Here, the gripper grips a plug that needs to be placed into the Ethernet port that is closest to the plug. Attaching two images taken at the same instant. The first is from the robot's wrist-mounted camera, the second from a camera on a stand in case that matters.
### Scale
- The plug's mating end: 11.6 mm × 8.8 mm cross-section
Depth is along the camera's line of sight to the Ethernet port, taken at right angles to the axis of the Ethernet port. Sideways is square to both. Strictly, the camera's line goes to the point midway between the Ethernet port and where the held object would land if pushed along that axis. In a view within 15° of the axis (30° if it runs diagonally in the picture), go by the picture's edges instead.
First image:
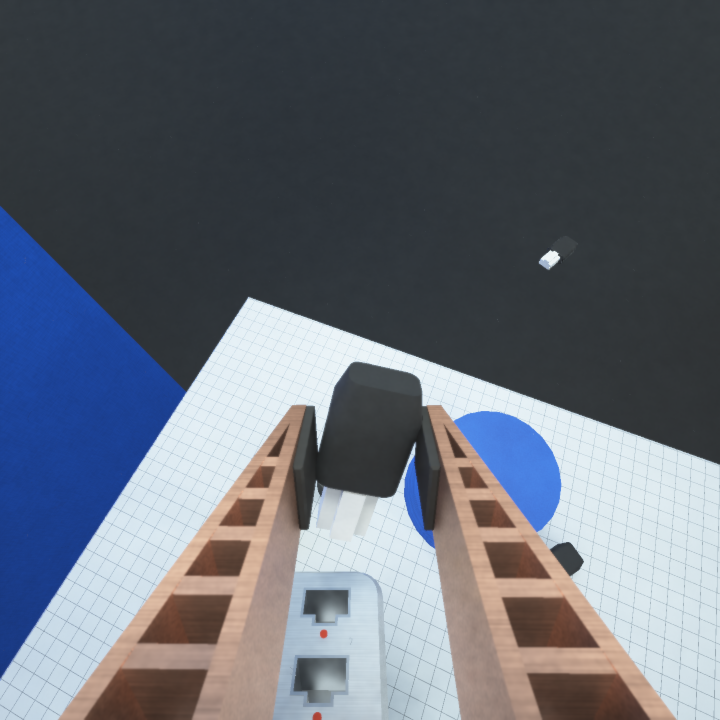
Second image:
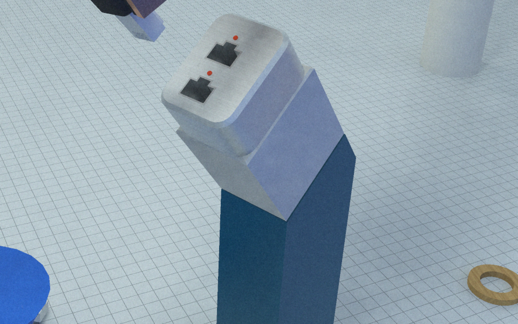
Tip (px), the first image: (341, 521)
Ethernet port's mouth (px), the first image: (326, 602)
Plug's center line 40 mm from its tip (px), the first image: (384, 380)
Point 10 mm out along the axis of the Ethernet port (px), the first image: (324, 578)
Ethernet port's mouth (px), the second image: (196, 90)
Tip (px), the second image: (150, 33)
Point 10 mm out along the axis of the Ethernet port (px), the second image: (186, 75)
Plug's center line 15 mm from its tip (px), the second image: (123, 2)
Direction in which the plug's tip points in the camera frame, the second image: [0.50, 0.56, 0.66]
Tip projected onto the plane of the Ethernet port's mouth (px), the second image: (188, 85)
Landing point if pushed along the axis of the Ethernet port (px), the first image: (344, 603)
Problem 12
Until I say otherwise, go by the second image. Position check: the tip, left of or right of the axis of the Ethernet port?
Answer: Left
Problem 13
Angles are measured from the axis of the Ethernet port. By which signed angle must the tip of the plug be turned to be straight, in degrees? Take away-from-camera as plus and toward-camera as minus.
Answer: +13°
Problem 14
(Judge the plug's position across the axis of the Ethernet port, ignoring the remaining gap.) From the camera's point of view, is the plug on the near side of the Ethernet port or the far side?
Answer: The far side.
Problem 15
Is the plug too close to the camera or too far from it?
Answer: Too far
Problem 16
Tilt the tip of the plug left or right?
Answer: Left
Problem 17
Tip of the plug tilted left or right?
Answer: Right
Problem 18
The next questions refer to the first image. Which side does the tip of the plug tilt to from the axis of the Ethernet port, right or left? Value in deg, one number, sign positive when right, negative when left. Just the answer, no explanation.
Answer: -14
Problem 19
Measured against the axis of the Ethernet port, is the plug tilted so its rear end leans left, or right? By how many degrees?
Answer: Right, 14 deg
